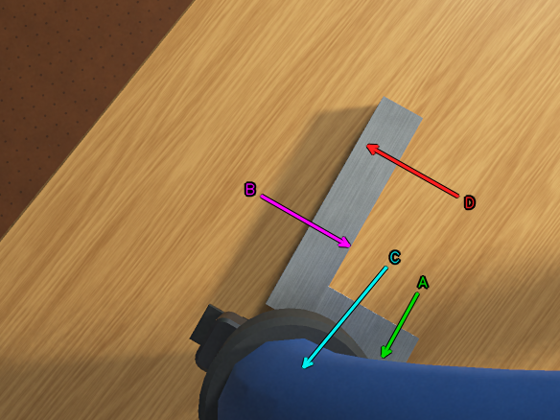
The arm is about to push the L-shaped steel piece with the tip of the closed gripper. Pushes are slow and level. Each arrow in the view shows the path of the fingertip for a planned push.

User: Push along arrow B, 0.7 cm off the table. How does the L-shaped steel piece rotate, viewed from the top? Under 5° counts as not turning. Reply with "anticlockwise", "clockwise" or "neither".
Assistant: neither
